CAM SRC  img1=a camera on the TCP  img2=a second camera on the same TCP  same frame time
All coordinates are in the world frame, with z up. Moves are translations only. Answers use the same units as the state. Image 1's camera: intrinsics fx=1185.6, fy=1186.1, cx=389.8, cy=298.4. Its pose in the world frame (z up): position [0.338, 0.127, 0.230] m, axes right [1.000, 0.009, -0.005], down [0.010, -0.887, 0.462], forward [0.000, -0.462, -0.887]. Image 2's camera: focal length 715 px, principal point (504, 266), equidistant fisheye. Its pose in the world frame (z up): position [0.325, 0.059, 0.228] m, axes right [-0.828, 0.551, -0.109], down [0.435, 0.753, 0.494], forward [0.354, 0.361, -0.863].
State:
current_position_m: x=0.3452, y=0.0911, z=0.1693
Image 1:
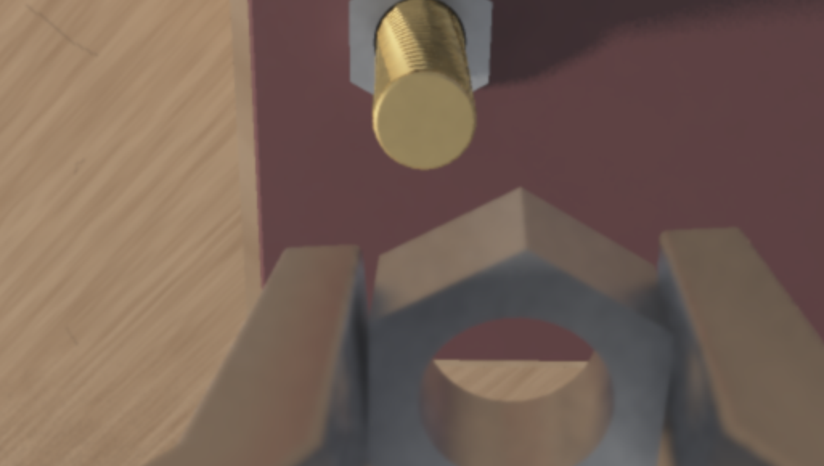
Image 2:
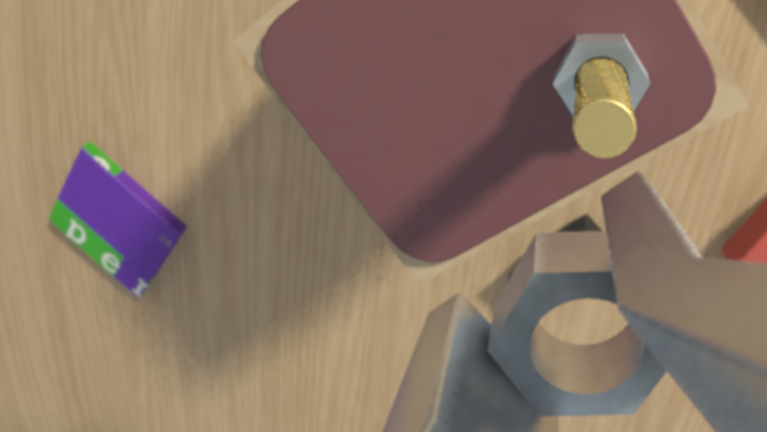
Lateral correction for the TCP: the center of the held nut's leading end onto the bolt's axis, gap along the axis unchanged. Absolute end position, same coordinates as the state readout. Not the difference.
x=0.3409, y=0.0892, z=0.1693
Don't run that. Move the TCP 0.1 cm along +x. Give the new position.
x=0.3462, y=0.0911, z=0.1693
